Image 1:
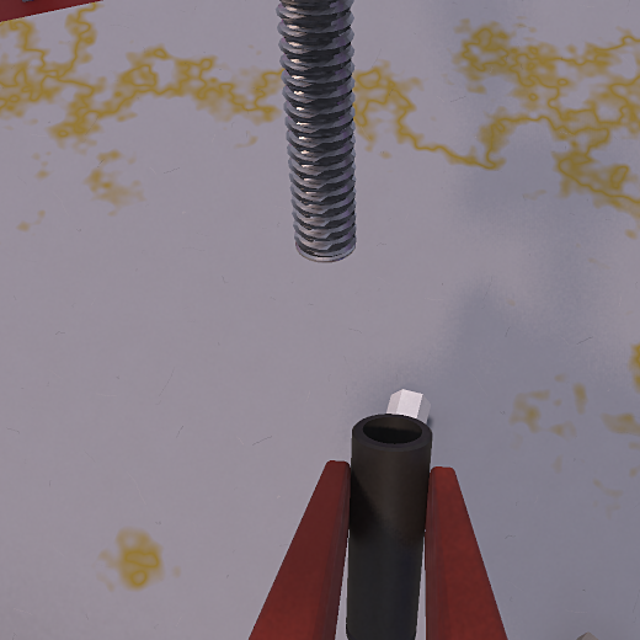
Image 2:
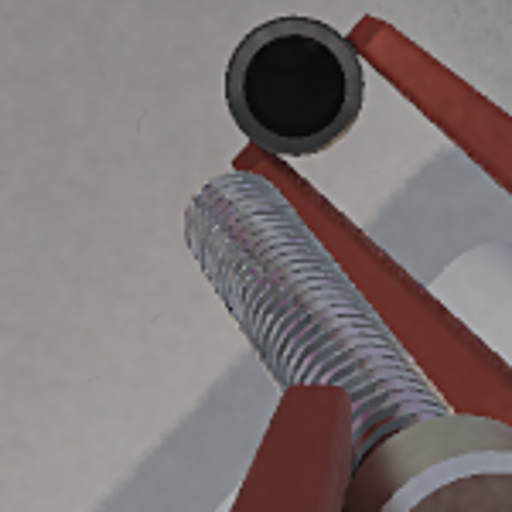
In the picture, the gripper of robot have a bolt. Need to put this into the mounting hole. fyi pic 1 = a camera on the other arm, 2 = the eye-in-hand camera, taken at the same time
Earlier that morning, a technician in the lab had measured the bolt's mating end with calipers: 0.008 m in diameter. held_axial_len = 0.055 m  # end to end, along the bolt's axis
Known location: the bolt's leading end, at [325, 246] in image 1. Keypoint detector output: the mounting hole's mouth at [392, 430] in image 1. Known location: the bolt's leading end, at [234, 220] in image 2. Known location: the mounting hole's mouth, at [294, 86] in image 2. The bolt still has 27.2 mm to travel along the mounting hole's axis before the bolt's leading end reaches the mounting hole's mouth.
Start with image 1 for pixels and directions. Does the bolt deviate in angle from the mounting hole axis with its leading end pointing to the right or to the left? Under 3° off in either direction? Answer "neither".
neither
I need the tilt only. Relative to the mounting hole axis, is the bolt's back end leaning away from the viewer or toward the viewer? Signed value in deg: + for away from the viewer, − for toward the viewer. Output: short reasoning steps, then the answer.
If it were straight, the bolt would be seen about 76° from end-on
It's seen about 55° from end-on
Its back end leans 76 - 55 = 21° toward the viewer, so its leading end points away from the viewer
Final answer: -21
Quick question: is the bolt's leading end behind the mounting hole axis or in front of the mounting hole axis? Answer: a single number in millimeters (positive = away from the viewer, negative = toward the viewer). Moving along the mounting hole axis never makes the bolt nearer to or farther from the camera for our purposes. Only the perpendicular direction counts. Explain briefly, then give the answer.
Leading end at [325, 246], mounting hole at [392, 430]
Gap along the axis ≈ 27.2 mm
Pushed straight in, it lands at [323, 436]
Its miss has a component of 8.4 px toward the viewer
Scale that way ≈ 3.14 px/mm
Offset = 8.4 / 3.14 = 2.7 mm
Final answer: -2.7
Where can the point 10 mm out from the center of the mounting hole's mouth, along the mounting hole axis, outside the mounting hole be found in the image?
[396, 366]
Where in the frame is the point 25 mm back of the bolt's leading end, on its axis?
[316, 43]
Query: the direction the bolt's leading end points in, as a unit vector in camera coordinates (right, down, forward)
[0.00, 0.66, 0.75]
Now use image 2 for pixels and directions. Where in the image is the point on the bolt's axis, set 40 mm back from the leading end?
[392, 444]
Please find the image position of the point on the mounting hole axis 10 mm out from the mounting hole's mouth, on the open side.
[294, 88]
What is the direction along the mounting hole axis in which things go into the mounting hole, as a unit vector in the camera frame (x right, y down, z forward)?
[-0.06, -0.13, 0.99]
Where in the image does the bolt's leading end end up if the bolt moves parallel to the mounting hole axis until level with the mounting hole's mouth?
[244, 196]
